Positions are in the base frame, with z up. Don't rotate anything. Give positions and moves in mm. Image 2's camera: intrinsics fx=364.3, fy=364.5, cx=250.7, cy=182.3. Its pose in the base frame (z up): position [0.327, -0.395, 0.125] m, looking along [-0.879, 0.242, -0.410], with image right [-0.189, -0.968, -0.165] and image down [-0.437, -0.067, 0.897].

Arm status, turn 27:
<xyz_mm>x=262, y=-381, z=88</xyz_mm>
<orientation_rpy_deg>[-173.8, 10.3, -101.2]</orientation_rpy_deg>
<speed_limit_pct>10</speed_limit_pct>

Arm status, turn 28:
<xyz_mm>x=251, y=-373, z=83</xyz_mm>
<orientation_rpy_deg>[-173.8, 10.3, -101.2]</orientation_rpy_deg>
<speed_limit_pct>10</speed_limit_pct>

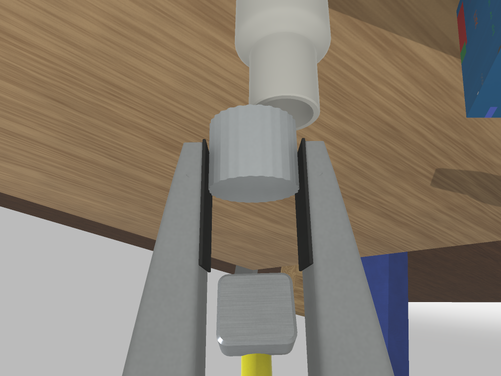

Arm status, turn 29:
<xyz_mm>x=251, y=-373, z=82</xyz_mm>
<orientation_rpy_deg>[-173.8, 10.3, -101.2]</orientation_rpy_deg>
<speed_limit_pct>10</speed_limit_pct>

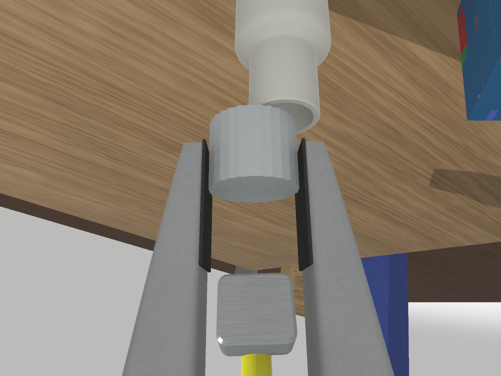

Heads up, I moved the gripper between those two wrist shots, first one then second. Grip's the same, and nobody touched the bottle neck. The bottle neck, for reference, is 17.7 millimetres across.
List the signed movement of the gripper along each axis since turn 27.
x=-11, y=8, z=-6
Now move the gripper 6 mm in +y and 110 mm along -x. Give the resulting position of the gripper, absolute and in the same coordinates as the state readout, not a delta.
x=141, y=-367, z=82
